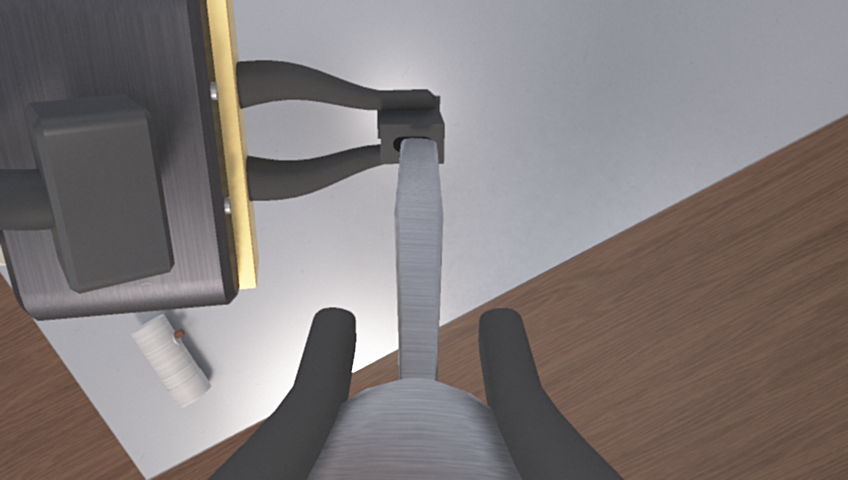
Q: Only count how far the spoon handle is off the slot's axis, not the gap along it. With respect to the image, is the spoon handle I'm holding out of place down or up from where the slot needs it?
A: up

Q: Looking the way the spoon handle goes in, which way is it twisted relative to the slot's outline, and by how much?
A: Clockwise, 3°

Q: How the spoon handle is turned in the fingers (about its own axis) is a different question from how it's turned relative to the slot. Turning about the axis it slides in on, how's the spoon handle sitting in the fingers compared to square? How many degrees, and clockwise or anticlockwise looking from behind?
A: 3 degrees clockwise

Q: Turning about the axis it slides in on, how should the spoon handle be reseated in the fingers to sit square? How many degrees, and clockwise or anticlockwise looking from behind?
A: 3 degrees anticlockwise

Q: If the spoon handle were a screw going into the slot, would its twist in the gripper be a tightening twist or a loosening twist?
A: It would be a tightening twist of 3 degrees.

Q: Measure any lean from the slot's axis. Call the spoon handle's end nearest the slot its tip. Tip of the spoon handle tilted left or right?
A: Right

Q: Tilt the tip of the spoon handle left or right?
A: Left

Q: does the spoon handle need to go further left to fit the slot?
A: yes

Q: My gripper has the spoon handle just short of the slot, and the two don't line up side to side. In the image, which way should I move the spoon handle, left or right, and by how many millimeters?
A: Left, 1.8 mm

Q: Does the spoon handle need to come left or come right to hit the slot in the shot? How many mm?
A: Left, 1.8 mm
